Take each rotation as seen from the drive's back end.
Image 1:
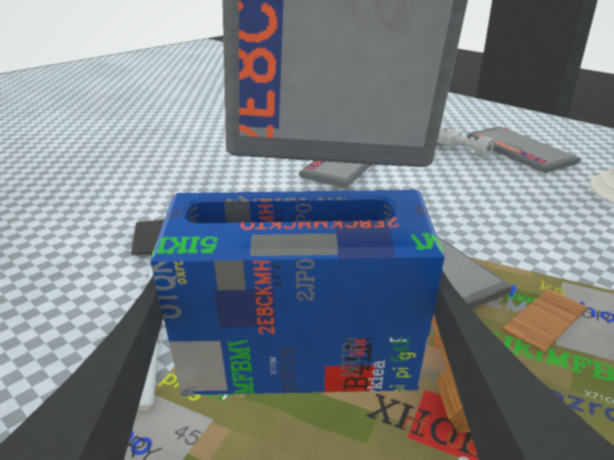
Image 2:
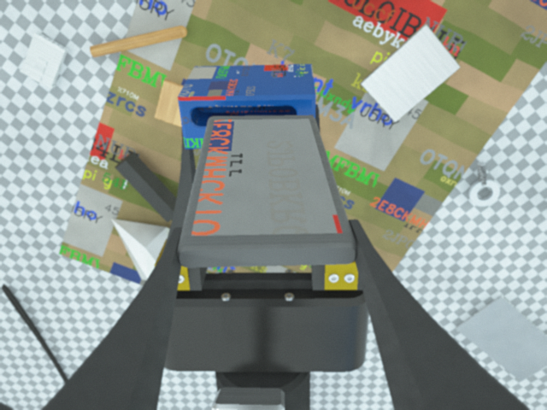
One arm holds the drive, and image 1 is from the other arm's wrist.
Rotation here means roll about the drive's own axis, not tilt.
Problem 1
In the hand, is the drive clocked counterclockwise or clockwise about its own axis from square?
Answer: Clockwise
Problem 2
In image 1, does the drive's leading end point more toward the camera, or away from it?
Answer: Away
